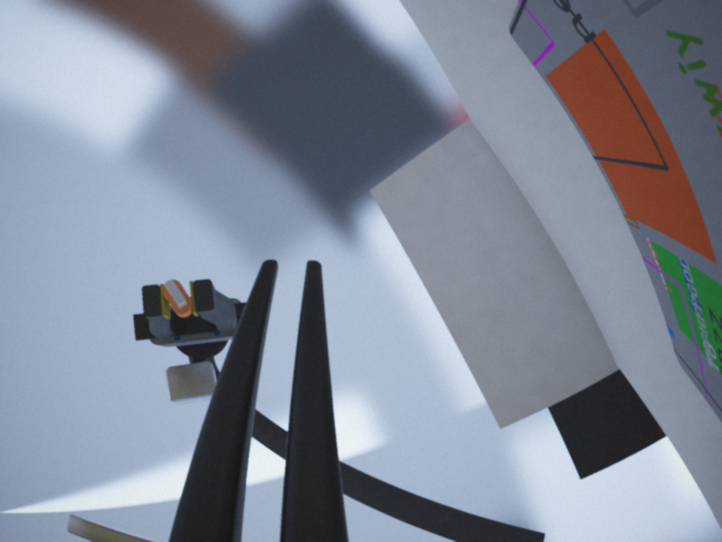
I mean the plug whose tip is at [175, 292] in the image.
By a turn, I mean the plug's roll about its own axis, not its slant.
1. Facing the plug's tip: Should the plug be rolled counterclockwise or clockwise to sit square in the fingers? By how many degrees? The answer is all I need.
clockwise, 29°

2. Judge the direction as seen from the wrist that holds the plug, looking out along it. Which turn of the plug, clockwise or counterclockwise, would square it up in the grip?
counterclockwise

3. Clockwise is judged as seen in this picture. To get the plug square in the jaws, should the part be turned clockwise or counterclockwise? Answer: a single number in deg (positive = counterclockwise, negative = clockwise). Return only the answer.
-29

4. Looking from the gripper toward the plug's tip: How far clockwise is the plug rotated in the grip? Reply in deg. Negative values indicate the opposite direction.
29
